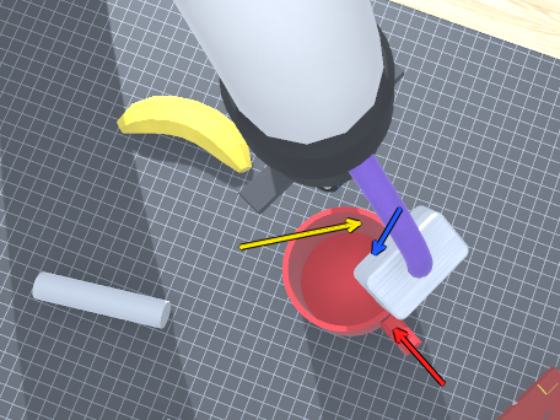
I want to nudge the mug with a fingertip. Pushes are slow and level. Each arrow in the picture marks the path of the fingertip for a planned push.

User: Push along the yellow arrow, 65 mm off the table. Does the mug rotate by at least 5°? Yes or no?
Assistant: Yes
